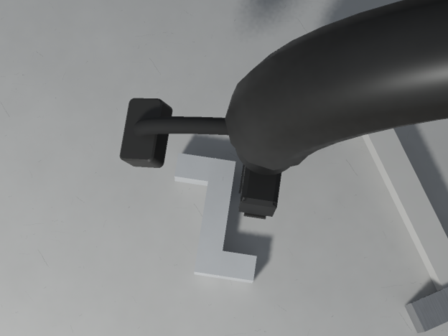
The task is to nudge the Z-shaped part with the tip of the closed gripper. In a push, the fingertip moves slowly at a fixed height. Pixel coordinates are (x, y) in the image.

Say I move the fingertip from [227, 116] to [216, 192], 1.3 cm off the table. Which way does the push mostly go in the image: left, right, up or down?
down

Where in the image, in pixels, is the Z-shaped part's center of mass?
[215, 217]

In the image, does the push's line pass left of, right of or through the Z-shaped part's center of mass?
Through it

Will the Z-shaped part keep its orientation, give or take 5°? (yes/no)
yes
